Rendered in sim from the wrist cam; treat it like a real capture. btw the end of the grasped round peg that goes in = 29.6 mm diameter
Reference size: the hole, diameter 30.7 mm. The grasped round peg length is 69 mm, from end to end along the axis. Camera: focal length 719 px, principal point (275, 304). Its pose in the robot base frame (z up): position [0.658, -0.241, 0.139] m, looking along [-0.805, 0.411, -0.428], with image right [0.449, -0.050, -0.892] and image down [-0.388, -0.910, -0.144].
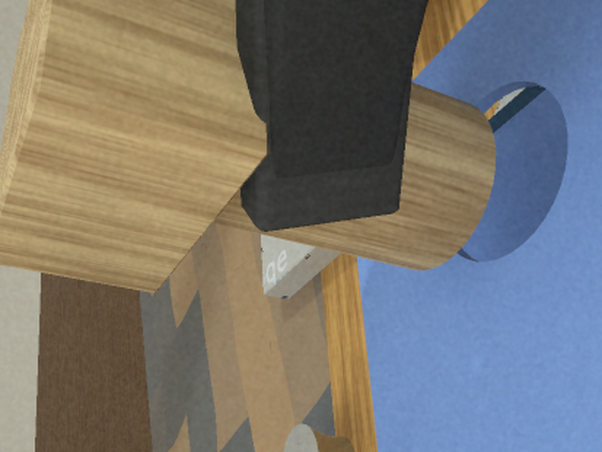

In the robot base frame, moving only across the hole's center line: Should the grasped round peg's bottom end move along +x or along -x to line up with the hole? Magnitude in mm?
7.7 mm +x
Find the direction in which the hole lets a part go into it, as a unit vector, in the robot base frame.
[0.00, 0.00, -1.00]
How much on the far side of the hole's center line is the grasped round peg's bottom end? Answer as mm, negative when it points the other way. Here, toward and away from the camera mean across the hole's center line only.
5.8
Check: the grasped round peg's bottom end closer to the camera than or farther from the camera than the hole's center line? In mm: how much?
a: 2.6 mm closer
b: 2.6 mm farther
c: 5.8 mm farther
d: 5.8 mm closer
c
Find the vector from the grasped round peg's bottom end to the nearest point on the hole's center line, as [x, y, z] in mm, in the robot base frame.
[7.7, -0.1, 0.0]
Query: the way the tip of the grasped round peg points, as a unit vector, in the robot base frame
[-0.01, -0.02, -1.00]
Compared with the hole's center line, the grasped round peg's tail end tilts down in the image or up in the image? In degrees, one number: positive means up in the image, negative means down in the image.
1
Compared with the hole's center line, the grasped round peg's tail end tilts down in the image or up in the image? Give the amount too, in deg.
1° up
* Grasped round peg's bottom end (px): (434, 187)
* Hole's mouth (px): (495, 172)
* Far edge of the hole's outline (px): (443, 159)
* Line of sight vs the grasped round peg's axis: 55°
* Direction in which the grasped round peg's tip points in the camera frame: [0.89, 0.17, 0.43]
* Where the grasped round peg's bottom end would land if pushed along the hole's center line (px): (465, 195)
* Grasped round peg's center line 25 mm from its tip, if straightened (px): (309, 153)
